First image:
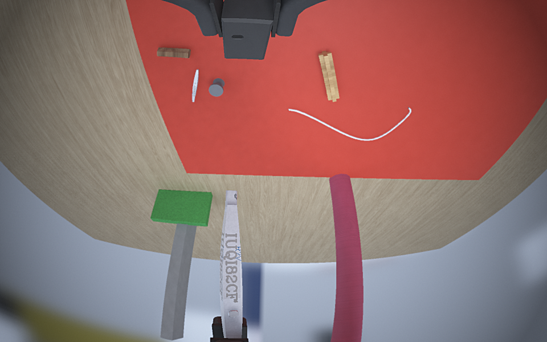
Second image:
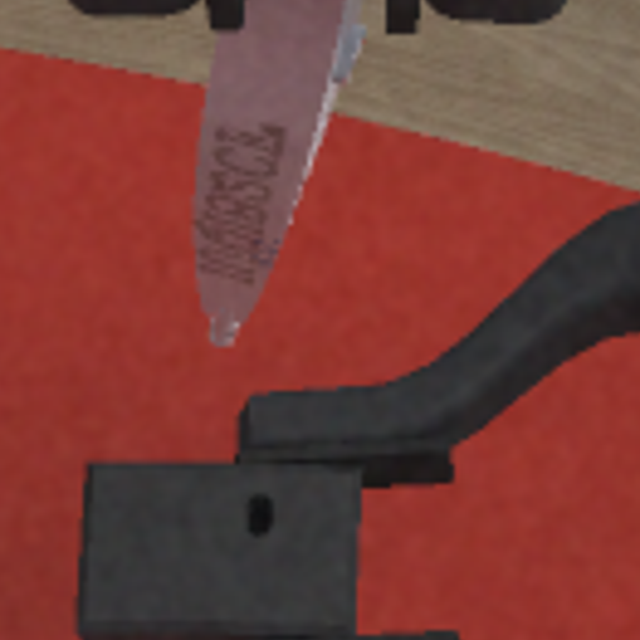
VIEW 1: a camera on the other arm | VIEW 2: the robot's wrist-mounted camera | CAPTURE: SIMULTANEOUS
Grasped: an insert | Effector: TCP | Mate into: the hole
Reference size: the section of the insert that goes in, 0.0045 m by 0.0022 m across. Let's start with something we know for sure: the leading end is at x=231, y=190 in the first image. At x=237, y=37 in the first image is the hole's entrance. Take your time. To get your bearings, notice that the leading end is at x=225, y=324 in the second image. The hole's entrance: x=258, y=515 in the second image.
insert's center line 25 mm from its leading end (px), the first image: x=230, y=255
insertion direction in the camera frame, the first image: [0.00, -1.00, 0.02]

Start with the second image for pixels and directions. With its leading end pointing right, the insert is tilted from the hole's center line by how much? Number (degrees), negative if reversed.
-7.4
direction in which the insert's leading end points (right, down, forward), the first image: [0.02, -0.99, 0.16]
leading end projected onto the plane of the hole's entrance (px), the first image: x=237, y=37
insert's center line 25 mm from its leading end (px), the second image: x=251, y=198
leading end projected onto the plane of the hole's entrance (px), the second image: x=258, y=515
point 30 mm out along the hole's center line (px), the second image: x=246, y=444
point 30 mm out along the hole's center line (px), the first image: x=233, y=97

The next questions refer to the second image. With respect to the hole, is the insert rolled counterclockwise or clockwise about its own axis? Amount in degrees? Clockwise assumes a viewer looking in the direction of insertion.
Unclear from this view: somewhere between 41.0° clockwise and 11.0° clockwise. I'd look again from closer, or from another side.

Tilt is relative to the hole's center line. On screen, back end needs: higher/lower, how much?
Lower, 2.1°

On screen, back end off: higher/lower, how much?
Higher, 2.1°
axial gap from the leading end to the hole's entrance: 67 mm

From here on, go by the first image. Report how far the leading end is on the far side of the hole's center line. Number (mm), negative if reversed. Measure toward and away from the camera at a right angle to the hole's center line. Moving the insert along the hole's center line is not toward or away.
0
